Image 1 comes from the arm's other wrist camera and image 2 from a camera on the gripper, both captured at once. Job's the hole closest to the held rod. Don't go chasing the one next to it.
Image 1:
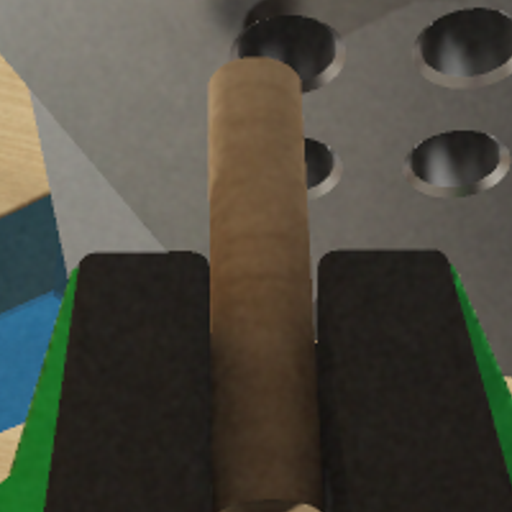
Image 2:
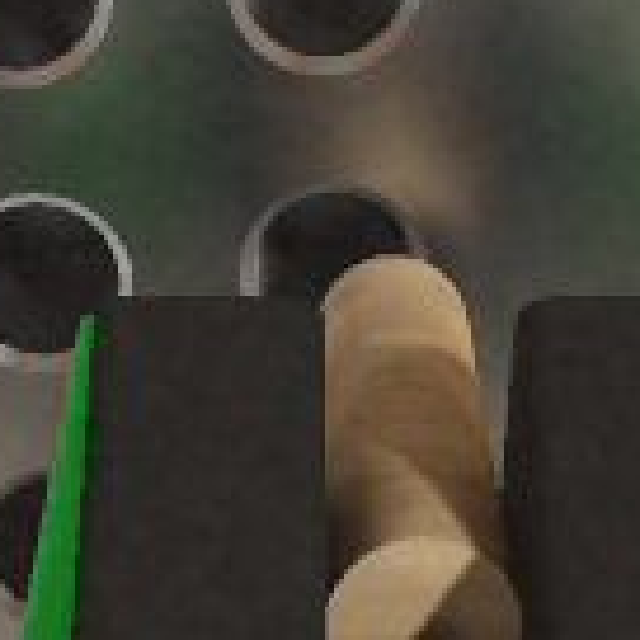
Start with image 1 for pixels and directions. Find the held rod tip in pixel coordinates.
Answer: (254, 86)

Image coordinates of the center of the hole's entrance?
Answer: (287, 56)

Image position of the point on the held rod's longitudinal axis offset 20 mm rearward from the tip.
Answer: (260, 284)

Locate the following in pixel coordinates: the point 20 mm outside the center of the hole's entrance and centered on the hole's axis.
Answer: (297, 236)

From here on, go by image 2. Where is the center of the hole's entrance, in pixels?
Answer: (333, 273)

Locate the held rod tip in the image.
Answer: (392, 327)

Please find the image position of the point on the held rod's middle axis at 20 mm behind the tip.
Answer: (405, 458)

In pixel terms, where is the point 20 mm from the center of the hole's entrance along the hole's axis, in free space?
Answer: (338, 412)

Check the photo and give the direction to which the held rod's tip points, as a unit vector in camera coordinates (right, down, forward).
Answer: [0.01, -0.40, 0.92]

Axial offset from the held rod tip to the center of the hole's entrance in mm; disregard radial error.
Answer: 4.9 mm

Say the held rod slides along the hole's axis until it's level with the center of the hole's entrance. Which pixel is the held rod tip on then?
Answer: (389, 296)

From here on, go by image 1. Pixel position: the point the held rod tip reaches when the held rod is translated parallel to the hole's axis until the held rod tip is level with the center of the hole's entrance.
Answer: (253, 46)

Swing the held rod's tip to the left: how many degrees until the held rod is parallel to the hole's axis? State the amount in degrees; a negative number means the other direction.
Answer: 0.2

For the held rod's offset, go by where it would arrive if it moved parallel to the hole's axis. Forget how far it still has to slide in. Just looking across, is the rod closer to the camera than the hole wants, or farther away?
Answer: closer

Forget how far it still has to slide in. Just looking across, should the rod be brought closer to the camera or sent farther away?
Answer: farther away

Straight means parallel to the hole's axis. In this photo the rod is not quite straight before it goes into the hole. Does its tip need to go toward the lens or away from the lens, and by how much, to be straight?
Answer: Away from the lens, 2.9°

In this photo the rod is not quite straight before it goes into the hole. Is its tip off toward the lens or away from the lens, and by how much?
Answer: Toward the lens, 2.9°

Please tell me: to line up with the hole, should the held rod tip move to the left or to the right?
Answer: Right

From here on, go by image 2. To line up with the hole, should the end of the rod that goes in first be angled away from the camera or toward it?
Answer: toward

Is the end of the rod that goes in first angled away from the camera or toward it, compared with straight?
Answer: away
